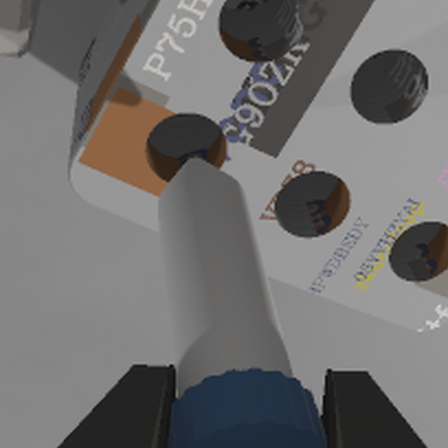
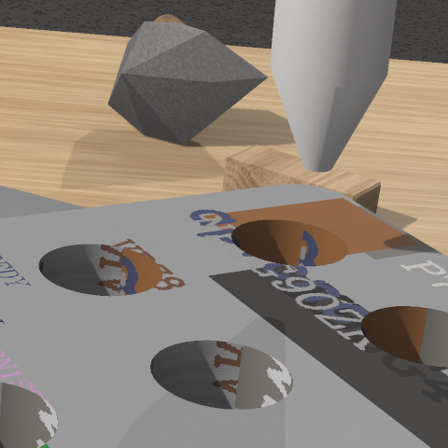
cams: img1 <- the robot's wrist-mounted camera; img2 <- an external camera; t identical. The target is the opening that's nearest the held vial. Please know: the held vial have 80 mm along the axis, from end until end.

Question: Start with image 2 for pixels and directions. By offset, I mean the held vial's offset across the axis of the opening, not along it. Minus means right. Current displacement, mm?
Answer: -2.6 mm

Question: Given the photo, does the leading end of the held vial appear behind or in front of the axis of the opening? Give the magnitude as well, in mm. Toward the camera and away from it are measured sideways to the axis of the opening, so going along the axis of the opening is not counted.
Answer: 2.2 mm in front

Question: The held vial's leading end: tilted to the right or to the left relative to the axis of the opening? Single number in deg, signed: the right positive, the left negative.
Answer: +2

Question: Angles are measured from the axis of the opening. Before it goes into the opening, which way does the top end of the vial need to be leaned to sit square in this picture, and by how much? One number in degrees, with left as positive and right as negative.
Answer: -2°
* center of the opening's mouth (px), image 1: [186, 149]
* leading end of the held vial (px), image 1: [195, 166]
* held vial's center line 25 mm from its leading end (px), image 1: [207, 236]
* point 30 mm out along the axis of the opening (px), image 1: [196, 223]
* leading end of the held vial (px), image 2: [317, 167]
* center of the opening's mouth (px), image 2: [289, 242]
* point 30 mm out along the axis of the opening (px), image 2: [315, 54]
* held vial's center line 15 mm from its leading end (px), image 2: [328, 70]
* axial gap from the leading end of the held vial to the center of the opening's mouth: 13.5 mm
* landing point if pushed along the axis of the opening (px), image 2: [305, 249]
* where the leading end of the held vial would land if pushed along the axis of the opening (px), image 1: [190, 136]
